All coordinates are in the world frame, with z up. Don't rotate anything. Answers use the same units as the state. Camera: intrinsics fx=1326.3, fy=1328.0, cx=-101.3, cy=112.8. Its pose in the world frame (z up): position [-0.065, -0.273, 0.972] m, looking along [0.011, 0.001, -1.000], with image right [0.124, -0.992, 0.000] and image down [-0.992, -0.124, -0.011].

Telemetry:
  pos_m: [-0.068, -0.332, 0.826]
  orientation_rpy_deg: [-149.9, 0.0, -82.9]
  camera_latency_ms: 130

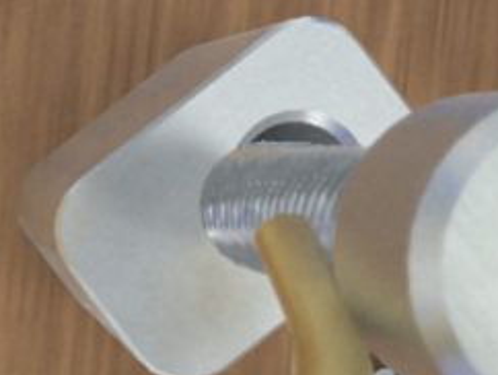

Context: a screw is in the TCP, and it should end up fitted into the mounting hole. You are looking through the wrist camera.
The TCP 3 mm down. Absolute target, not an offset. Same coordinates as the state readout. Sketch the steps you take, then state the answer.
Now at [-0.068, -0.332, 0.826]
Move by [0.000, 0.000, -0.003]
x: -0.068 + 0.000 = -0.068
y: -0.332 + 0.000 = -0.332
z: 0.826 - 0.003 = 0.823
=> [-0.068, -0.332, 0.823]

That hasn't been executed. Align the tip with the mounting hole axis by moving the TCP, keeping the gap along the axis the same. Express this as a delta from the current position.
[0.004, -0.013, 0.000]
